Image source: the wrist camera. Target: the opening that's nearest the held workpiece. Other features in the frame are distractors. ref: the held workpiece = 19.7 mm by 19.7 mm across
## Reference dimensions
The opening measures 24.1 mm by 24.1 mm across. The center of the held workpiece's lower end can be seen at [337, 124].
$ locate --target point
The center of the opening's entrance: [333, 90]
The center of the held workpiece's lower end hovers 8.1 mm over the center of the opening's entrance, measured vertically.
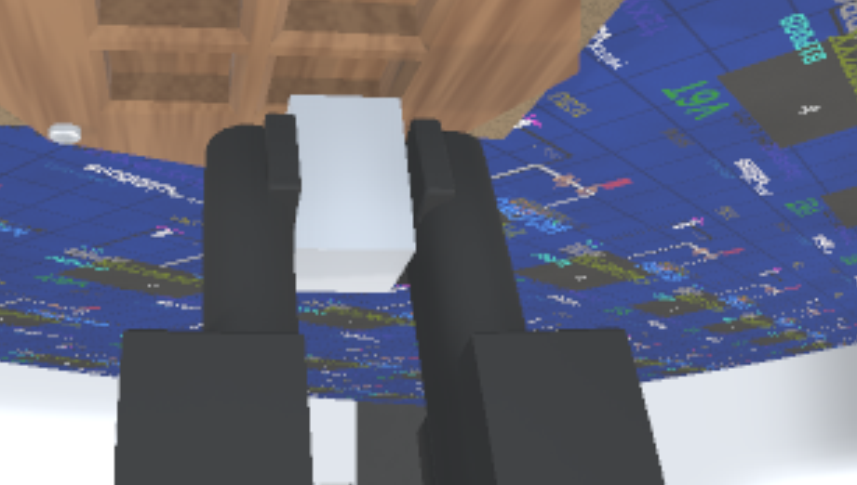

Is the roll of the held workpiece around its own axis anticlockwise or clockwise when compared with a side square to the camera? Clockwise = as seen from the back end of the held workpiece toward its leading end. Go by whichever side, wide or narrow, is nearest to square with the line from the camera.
clockwise

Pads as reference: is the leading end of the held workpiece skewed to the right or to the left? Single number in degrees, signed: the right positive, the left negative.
0

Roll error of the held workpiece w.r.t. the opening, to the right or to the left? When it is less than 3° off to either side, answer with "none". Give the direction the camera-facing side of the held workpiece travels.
none

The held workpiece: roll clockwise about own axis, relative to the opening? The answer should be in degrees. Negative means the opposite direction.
0

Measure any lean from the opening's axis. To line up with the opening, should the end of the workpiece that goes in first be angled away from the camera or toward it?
toward

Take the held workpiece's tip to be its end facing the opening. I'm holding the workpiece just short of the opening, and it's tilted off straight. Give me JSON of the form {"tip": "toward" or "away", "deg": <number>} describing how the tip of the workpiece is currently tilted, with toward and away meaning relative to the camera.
{"tip": "away", "deg": 8}

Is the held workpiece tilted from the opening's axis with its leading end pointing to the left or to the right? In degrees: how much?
left, 1°

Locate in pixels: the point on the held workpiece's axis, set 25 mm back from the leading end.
[344, 249]

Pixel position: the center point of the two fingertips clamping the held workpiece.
[342, 166]

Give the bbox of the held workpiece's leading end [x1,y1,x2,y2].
[278, 94, 400, 152]

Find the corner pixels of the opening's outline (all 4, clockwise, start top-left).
[278, 60], [409, 65], [381, 116], [265, 113]

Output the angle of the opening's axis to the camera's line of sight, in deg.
65°

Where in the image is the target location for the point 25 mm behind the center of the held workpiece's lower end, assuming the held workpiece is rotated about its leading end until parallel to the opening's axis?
[341, 255]

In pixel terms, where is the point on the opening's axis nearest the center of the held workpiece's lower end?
[335, 129]

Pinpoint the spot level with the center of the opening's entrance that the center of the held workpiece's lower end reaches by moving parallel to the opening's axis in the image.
[335, 85]
